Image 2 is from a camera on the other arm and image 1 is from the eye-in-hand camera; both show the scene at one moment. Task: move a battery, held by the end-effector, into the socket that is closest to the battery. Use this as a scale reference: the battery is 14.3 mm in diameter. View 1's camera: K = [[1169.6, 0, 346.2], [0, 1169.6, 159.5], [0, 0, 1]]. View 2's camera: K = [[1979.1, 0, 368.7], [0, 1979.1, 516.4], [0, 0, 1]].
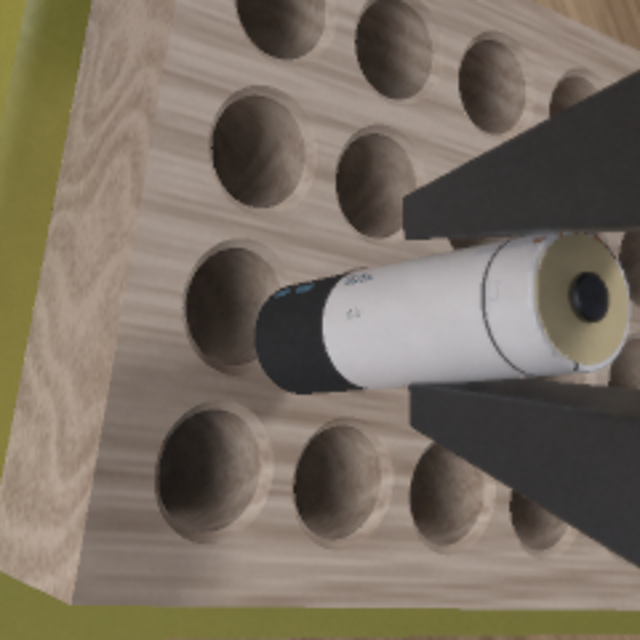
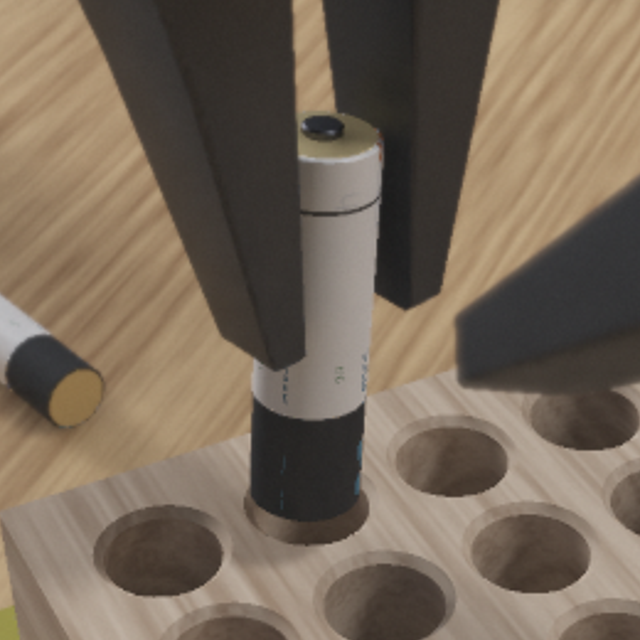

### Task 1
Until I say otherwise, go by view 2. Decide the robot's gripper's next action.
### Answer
Swing the battery's rear end 4° left and 6° closer to the camera, pivoting on its tip. Shift the battery 0.9 mm right and 6.2 mm farther from the camera. Then push it straight in.
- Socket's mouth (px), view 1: (241, 306)
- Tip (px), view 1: (299, 339)
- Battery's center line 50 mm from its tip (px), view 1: (584, 298)
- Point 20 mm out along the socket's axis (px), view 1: (333, 308)
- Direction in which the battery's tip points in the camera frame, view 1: [-0.59, 0.20, 0.78]
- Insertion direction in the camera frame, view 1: [-0.62, 0.08, 0.78]
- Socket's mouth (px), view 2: (311, 501)
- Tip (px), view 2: (304, 492)
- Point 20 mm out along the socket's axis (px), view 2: (306, 381)
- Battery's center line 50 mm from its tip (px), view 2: (322, 133)
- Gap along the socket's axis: 6.8 mm
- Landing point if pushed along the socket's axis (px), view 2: (305, 531)
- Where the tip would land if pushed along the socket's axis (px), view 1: (269, 337)
